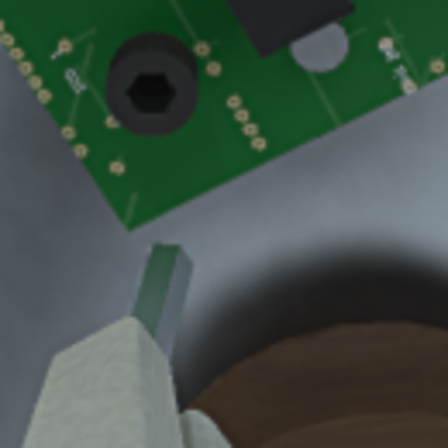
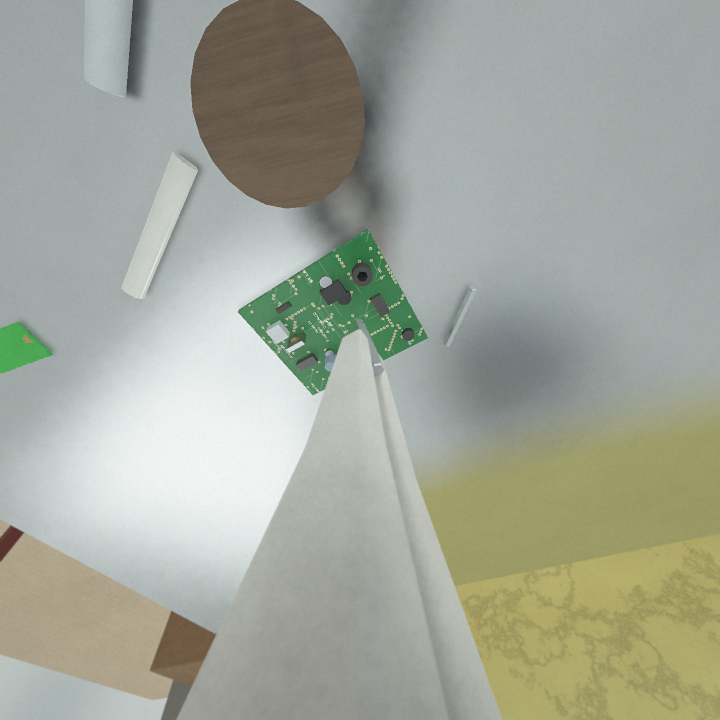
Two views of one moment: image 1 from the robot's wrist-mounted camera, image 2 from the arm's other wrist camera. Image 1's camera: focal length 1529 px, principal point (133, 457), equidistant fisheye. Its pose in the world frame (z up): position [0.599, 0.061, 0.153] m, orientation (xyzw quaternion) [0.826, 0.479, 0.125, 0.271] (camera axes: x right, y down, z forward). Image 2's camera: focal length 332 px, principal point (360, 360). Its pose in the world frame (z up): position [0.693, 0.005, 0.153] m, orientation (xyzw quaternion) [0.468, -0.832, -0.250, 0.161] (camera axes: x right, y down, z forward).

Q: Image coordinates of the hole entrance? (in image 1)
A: (151, 94)
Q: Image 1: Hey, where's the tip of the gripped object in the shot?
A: (168, 261)
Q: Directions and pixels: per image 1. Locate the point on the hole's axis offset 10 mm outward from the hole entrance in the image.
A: (146, 132)
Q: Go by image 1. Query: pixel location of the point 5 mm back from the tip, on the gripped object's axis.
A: (157, 299)
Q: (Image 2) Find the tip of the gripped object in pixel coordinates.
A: (358, 323)
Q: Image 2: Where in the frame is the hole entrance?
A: (362, 276)
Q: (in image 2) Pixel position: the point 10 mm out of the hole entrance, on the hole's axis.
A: (363, 285)
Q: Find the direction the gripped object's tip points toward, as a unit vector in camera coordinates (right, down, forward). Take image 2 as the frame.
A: [-0.15, -0.46, 0.87]
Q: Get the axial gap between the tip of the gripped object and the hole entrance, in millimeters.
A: 40.5 mm
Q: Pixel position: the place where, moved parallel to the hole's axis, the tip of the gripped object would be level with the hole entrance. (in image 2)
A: (355, 280)
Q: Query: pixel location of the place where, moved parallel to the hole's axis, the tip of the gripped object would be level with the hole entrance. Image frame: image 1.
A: (181, 76)
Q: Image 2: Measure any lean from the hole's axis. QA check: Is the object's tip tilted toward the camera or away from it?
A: The tip is tilted 6° away from the camera.
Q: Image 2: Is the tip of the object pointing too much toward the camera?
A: No
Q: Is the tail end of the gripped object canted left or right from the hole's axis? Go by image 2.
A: Right
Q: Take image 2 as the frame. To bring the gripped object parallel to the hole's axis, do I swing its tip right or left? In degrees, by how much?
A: Right, 7°
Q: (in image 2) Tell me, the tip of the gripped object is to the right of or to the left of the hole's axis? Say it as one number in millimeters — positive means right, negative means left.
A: -3.1
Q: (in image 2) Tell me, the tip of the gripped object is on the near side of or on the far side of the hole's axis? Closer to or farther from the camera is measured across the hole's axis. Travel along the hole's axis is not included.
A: Far side
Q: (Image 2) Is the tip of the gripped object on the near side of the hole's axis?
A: No
